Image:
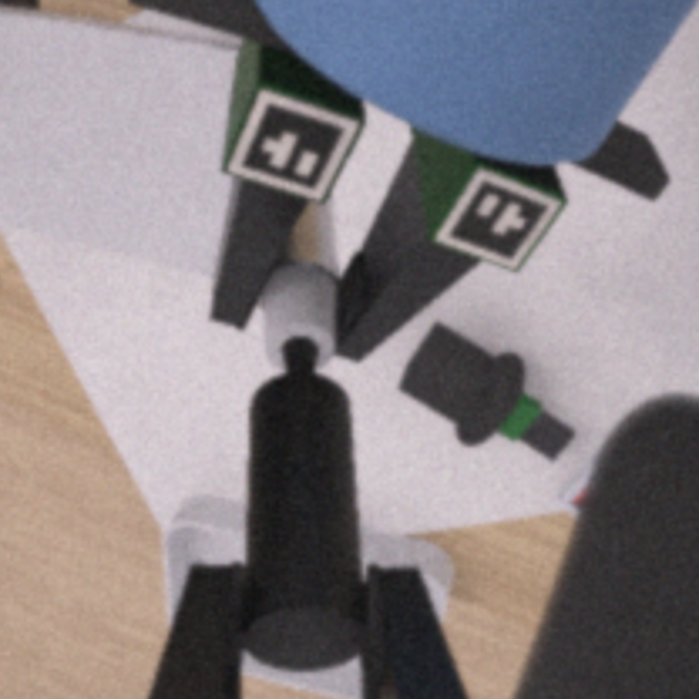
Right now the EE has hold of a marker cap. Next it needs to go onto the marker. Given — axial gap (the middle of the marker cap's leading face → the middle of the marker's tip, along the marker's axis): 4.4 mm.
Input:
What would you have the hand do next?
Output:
It's lined up and straight, so push it straight on.
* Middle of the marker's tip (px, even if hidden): [301, 390]
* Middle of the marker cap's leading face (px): [300, 407]
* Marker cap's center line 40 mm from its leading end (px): [303, 604]
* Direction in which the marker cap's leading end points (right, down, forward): [0.01, -0.75, 0.66]
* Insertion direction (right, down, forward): [0.01, -0.76, 0.65]
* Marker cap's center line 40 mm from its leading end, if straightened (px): [305, 605]
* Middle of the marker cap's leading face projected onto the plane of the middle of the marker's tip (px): [299, 389]
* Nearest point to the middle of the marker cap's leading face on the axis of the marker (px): [301, 407]
